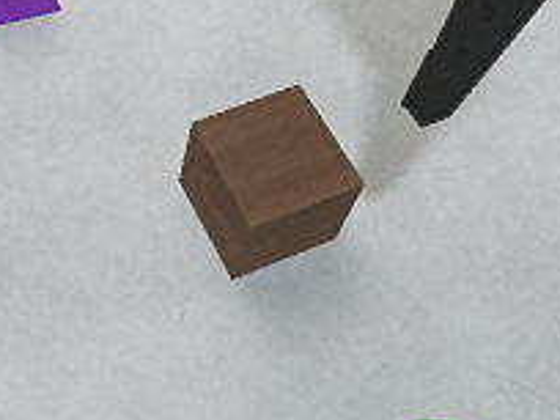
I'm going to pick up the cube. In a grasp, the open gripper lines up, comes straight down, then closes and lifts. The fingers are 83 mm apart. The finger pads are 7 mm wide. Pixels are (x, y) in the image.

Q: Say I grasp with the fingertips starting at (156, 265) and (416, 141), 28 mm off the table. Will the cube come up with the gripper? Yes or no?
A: Yes
